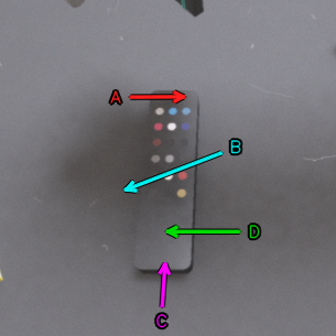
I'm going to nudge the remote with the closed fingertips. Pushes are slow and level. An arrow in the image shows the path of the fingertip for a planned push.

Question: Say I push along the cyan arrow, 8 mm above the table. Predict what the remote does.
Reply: It slides, and turns counterclockwise by about 40° (seen from above).
